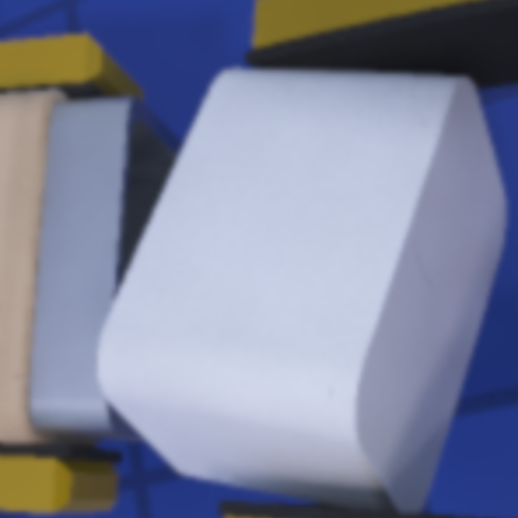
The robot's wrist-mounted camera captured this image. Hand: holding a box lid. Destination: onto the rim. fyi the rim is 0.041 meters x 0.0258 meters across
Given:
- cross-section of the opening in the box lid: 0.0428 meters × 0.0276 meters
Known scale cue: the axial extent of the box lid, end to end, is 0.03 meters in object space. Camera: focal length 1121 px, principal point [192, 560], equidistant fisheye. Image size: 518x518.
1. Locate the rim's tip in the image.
[152, 275]
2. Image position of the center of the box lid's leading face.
[210, 271]
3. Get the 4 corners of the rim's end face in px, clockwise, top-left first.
[129, 87], [190, 149], [172, 443], [105, 432]
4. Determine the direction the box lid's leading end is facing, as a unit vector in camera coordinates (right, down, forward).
[-0.86, -0.22, 0.47]
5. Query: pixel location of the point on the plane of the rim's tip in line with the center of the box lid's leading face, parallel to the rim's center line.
[146, 270]
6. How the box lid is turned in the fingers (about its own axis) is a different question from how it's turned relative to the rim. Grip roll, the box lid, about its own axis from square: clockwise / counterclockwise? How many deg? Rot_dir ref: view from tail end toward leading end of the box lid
Clockwise, 22°
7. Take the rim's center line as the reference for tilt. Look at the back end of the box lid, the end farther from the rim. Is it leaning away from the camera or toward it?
Toward it
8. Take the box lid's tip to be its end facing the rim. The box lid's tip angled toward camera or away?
away
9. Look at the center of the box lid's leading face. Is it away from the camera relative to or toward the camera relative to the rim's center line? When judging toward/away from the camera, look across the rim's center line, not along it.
Toward
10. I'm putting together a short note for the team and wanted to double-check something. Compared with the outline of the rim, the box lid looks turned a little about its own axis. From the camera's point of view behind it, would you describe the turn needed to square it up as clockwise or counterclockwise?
Counterclockwise
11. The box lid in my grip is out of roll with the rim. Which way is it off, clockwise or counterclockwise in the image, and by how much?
Clockwise, by 21°.
